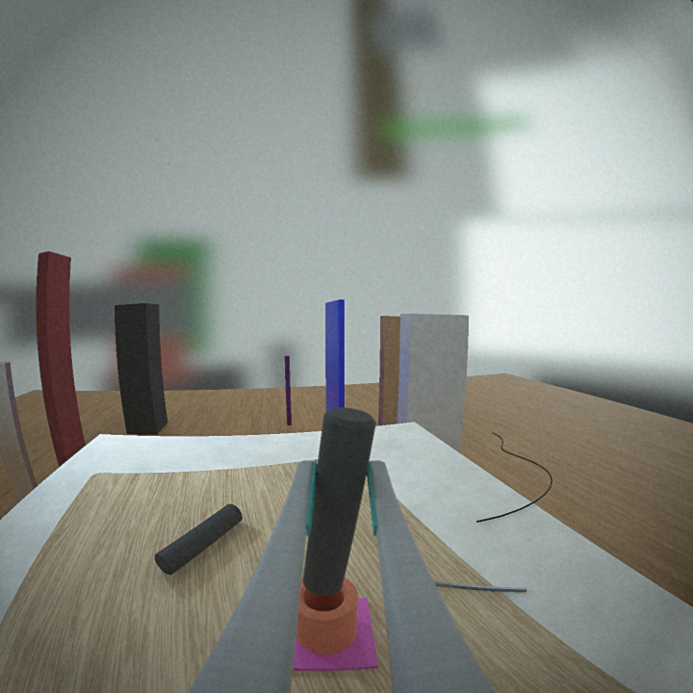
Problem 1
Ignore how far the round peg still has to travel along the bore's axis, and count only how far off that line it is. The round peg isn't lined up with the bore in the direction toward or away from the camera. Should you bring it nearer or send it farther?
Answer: Farther

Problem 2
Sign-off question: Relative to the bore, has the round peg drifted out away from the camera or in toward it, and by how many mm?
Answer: In toward the camera, 2.0 mm

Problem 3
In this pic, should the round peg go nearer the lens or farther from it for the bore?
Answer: Farther

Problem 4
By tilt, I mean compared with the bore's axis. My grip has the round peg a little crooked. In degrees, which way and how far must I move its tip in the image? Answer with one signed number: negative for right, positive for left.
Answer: -7.9°

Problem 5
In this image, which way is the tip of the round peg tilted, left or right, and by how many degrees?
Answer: Left, 7.9 degrees

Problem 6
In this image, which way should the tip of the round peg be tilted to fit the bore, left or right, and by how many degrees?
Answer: Right, 7.9 degrees
